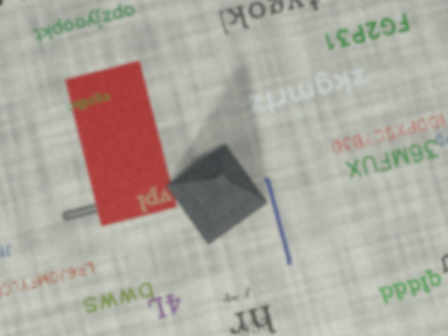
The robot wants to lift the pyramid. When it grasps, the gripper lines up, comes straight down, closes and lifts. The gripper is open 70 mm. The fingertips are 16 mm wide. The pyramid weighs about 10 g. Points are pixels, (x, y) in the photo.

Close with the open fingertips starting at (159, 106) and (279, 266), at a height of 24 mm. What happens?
It's held firmly, and lifts cleanly.
